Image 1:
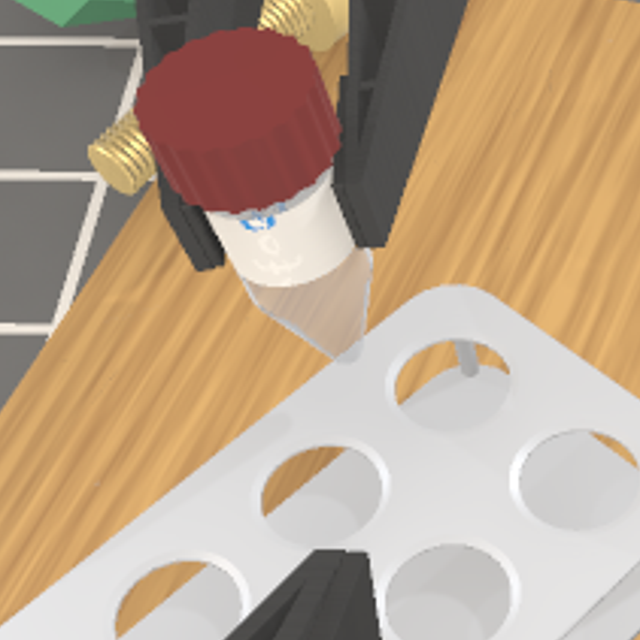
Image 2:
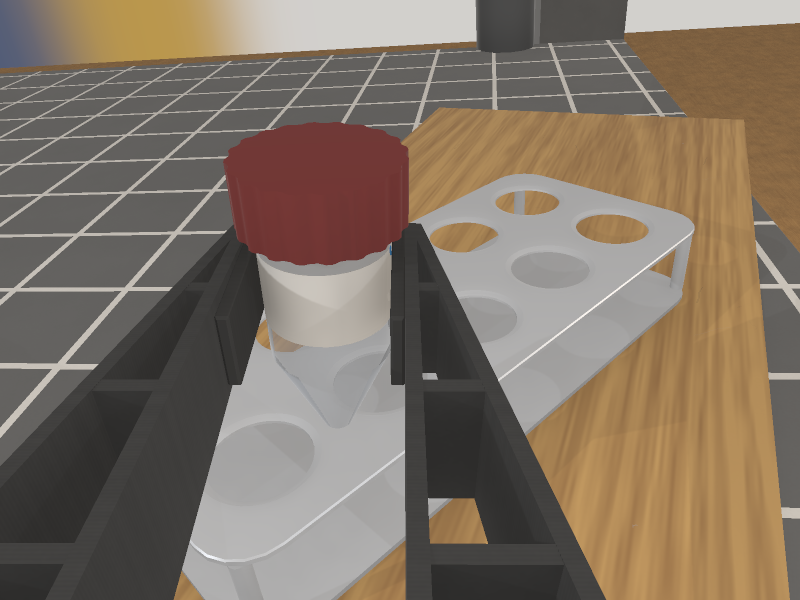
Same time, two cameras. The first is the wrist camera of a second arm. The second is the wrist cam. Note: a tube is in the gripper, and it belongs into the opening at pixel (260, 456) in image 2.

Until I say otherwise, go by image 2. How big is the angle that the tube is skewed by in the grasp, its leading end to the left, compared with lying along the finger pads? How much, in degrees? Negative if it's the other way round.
0

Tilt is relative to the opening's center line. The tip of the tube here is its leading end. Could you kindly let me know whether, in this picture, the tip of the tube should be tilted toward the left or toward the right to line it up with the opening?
The tip should be tilted toward the right.

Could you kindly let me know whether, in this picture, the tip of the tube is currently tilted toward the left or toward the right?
The tip is tilted toward the left.

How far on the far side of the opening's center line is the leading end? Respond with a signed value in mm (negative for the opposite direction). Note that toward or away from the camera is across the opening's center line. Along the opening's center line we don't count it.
-6

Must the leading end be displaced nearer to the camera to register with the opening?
no

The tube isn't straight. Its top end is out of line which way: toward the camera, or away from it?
toward

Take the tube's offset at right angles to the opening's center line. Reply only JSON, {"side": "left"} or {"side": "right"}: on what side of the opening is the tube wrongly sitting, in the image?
{"side": "right"}

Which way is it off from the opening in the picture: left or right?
Right
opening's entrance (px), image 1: (451, 381)
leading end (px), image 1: (347, 353)
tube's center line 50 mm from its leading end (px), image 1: (261, 166)
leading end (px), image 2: (338, 418)
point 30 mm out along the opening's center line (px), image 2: (234, 361)
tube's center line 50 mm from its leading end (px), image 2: (323, 235)
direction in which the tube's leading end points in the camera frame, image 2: [0.00, 0.82, 0.58]
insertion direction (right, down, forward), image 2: [0.08, 0.84, 0.54]
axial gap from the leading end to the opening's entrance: 12 mm
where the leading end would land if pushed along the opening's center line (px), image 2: (344, 452)
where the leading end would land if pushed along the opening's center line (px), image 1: (360, 386)

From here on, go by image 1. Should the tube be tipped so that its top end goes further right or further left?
right

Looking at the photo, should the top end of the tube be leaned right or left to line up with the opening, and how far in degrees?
Right, 4°
